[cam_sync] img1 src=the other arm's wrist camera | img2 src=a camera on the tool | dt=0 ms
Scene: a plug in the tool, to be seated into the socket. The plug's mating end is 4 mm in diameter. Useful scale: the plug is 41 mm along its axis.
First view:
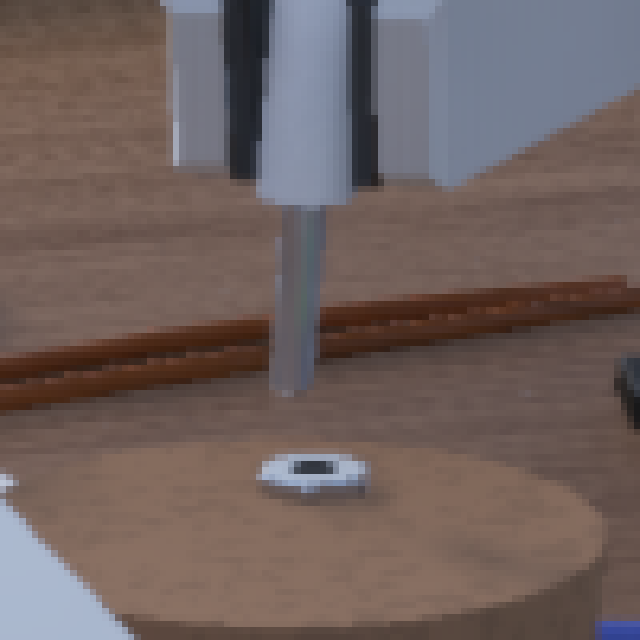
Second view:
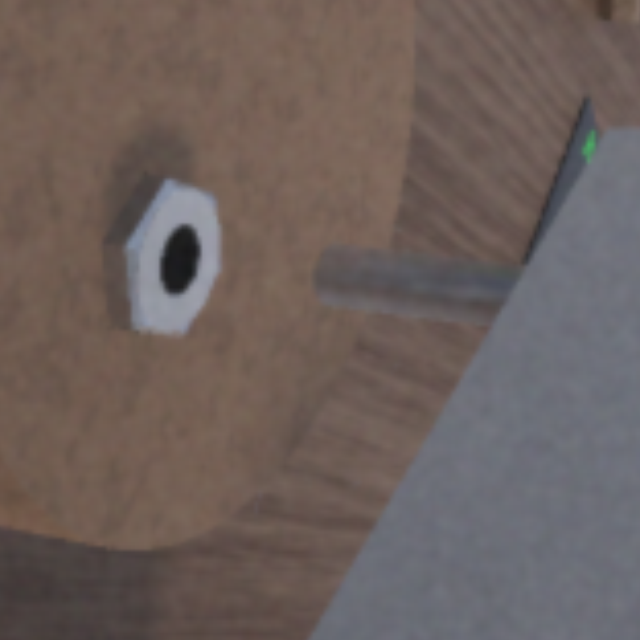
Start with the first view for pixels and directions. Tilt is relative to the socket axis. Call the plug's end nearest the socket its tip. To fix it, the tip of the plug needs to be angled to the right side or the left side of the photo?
It needs to be angled to the right side.
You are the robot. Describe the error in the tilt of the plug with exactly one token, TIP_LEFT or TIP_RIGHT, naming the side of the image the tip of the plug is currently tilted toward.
TIP_LEFT
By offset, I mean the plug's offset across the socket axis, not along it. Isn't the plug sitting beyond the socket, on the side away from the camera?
No
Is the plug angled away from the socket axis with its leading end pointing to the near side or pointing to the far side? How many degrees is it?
1° to the far side
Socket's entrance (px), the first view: (314, 468)
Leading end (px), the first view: (289, 390)
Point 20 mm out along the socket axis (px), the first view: (323, 254)
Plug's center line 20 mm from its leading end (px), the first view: (308, 172)
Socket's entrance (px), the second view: (180, 260)
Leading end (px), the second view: (322, 273)
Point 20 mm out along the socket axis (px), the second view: (487, 308)
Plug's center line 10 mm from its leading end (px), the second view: (472, 291)
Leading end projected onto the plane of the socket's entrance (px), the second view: (207, 255)
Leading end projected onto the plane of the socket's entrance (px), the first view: (286, 474)
